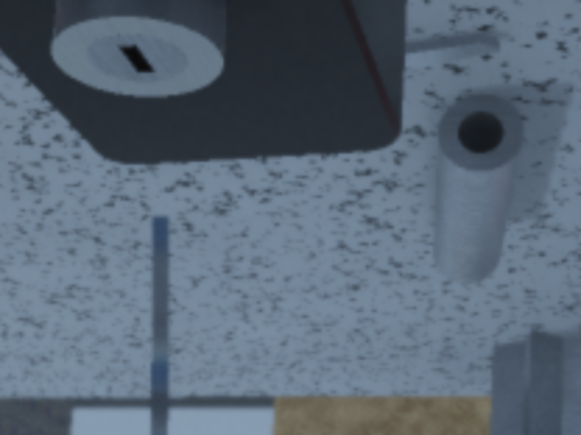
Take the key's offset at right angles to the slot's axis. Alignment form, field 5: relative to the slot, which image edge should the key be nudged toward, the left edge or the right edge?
Left edge

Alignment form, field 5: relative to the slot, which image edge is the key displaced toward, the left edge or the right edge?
Right edge

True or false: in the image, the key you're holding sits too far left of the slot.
False

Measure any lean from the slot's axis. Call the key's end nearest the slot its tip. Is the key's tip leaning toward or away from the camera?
It's leaning toward the camera.

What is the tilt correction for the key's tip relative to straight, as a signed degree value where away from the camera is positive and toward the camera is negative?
+4°

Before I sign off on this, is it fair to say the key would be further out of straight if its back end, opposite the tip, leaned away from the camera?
Yes

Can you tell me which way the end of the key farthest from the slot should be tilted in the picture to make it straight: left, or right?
Left
